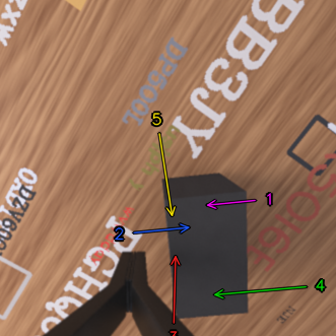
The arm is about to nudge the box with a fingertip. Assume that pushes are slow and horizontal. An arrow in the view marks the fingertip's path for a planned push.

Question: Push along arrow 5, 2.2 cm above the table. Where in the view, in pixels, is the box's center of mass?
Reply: (200, 238)

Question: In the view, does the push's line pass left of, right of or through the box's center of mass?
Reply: Left of it

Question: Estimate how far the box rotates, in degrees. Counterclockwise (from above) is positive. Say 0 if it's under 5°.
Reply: 9
